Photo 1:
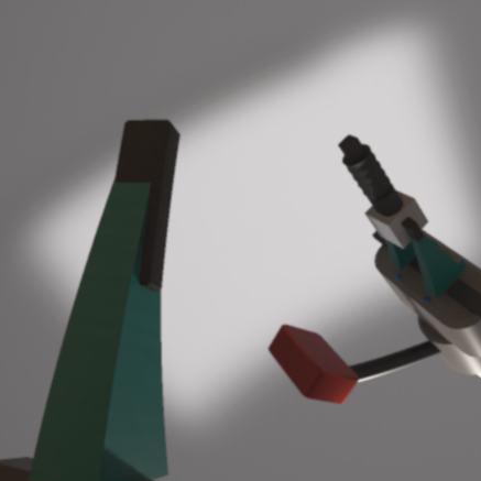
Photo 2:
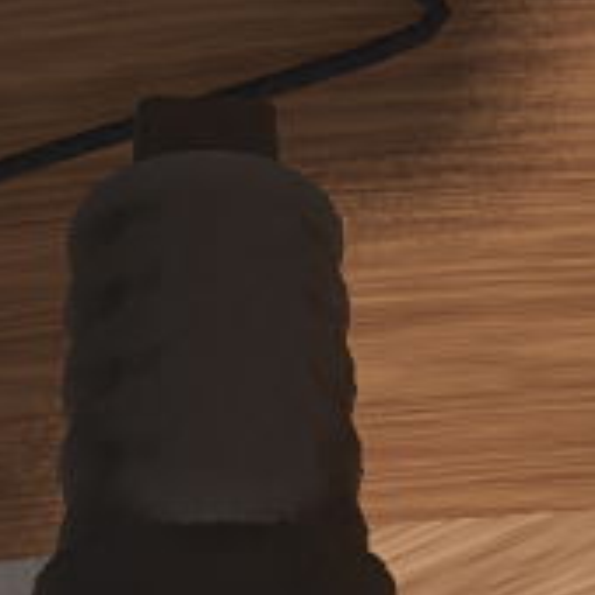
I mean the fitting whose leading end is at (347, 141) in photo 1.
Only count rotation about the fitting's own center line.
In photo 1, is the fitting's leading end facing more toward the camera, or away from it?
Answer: Toward
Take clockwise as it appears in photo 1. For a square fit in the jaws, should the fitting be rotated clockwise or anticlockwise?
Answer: Clockwise
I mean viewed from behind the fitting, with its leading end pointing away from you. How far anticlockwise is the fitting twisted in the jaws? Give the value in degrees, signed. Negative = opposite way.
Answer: -5
